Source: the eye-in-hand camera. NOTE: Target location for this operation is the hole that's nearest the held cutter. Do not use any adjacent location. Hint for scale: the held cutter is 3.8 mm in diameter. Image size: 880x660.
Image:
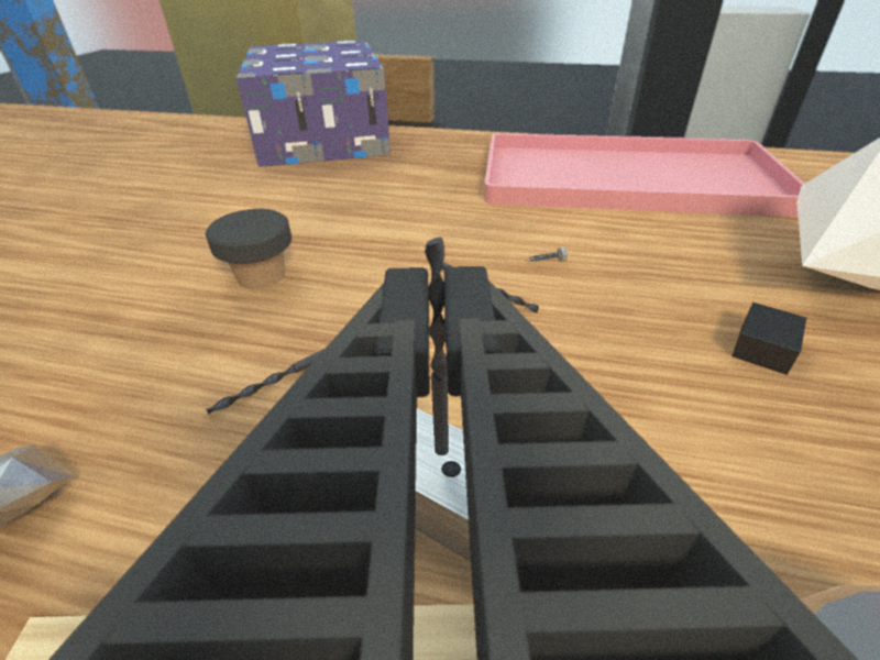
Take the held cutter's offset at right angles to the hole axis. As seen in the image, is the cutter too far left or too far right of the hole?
Too far left

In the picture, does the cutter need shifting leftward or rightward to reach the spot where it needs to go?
It needs shifting rightward.
